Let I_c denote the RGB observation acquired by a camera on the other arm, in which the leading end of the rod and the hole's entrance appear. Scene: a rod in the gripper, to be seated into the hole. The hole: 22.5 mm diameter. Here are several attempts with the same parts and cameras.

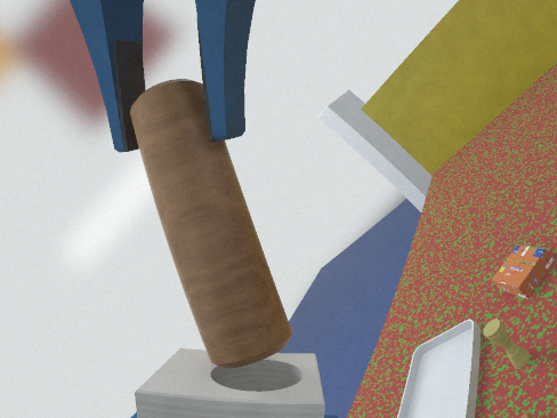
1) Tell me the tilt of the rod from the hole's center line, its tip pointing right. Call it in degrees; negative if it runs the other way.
20
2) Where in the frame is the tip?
[254, 353]
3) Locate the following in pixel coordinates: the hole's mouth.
[256, 373]
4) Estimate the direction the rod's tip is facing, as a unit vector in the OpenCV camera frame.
[0.34, 0.94, -0.03]

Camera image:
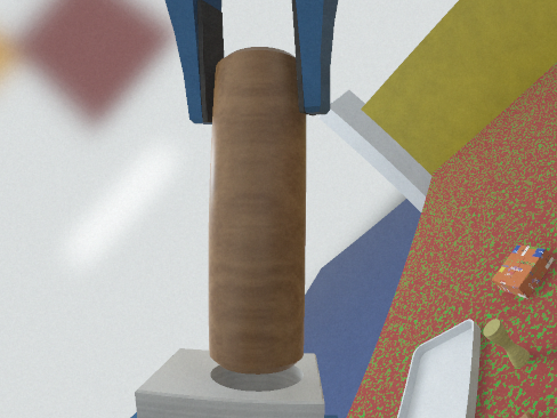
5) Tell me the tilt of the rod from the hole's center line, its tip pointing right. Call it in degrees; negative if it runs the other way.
0
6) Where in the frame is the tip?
[256, 361]
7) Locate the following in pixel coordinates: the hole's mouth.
[256, 373]
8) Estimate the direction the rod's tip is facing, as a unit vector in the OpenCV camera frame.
[-0.01, 1.00, -0.01]

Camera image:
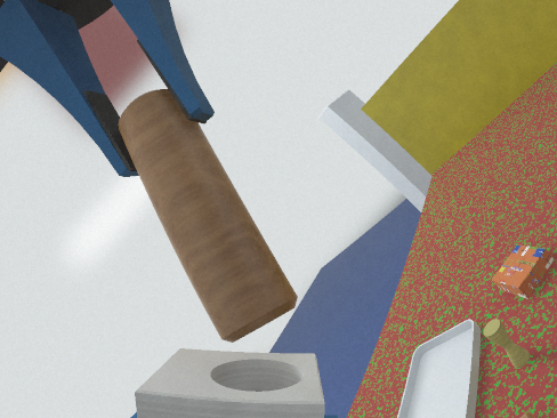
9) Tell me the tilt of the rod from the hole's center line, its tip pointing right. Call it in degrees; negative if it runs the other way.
30
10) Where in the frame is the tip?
[263, 325]
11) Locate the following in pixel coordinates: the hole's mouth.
[256, 373]
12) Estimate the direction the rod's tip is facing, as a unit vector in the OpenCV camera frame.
[0.50, 0.85, -0.18]

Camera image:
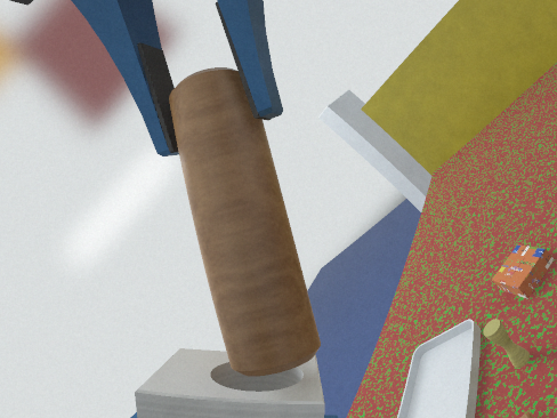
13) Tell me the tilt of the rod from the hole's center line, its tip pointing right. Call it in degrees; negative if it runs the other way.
15
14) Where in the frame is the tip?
[277, 362]
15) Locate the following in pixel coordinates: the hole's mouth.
[256, 373]
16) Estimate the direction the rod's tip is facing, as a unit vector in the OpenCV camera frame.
[0.25, 0.97, -0.08]

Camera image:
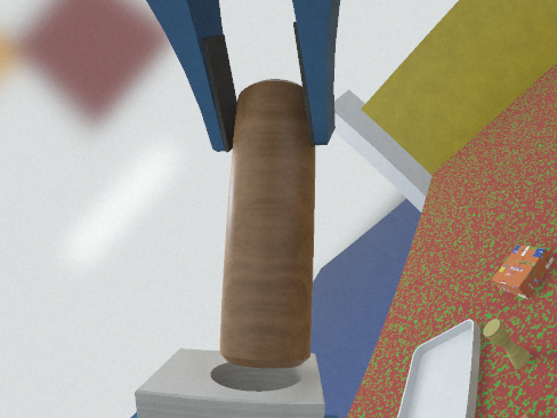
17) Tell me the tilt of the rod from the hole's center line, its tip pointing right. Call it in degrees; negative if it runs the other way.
-2
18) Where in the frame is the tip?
[264, 362]
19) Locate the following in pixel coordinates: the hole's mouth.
[256, 373]
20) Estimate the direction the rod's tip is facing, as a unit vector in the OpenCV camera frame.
[-0.04, 0.98, -0.20]

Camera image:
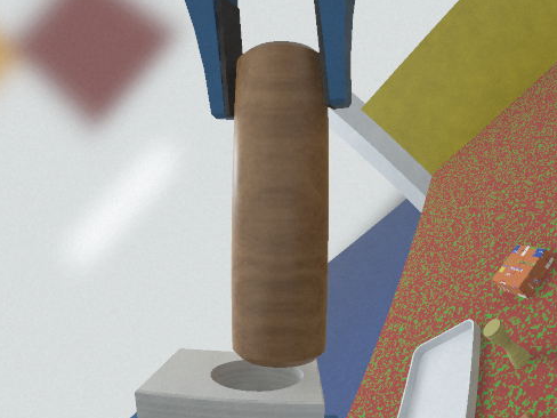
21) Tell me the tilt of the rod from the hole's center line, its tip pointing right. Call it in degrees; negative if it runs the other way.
0
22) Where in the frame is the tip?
[279, 354]
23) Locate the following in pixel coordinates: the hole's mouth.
[256, 373]
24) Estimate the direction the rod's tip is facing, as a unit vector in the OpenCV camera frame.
[-0.01, 1.00, 0.01]

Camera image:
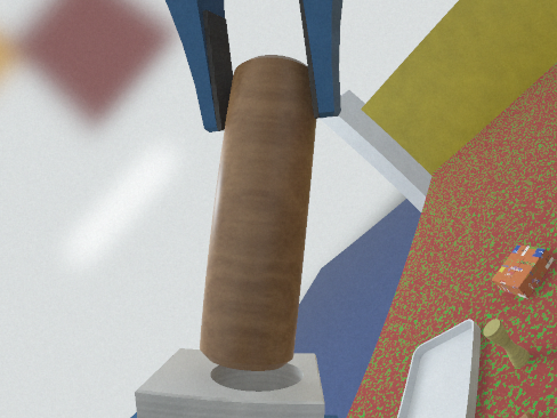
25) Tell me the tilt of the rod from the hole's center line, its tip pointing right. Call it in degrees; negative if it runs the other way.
-5
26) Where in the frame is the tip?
[245, 360]
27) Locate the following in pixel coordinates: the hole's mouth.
[256, 373]
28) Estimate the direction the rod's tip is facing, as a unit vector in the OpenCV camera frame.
[-0.10, 0.99, -0.09]

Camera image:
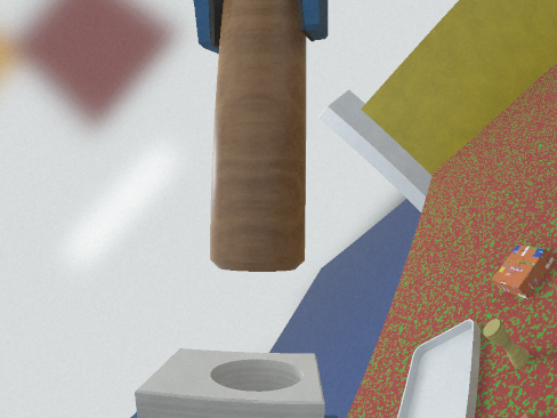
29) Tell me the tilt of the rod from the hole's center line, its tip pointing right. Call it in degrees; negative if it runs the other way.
0
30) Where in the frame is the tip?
[257, 268]
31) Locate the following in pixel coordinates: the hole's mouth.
[256, 373]
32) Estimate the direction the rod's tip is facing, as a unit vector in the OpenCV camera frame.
[-0.01, 1.00, -0.01]
